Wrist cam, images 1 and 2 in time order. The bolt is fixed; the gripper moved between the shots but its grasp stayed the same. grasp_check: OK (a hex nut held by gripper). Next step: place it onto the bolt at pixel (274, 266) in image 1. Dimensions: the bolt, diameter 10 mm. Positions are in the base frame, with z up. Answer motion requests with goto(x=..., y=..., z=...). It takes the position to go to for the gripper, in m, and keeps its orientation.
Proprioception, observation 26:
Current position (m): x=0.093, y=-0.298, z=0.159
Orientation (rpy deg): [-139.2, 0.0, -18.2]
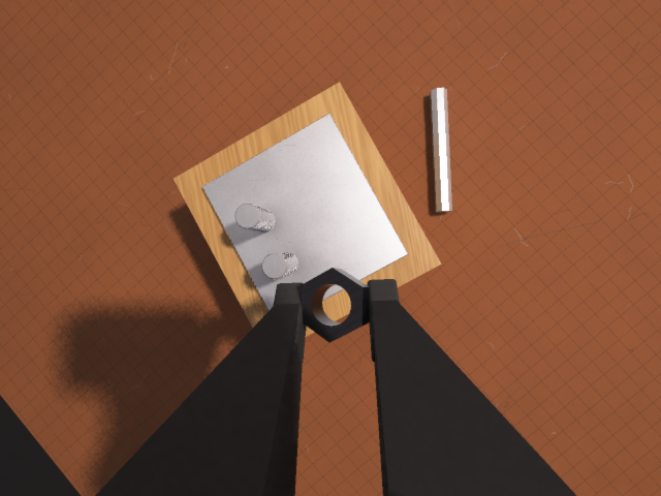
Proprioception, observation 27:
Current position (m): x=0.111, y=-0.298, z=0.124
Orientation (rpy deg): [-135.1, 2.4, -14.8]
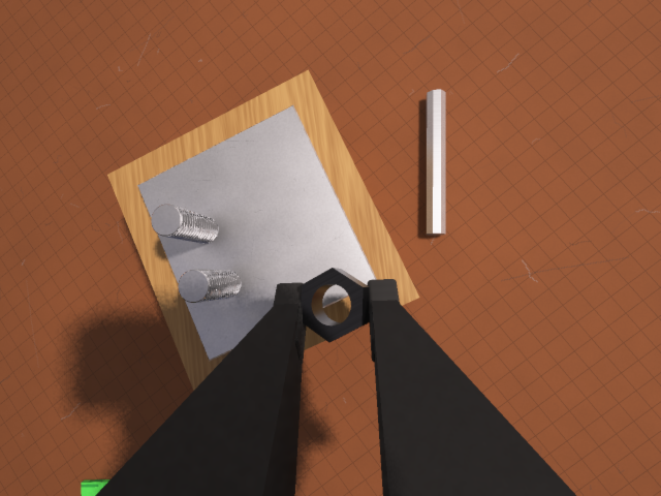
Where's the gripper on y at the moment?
-0.298

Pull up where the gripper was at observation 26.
x=0.093, y=-0.298, z=0.159

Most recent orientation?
[-135.1, 2.4, -14.8]
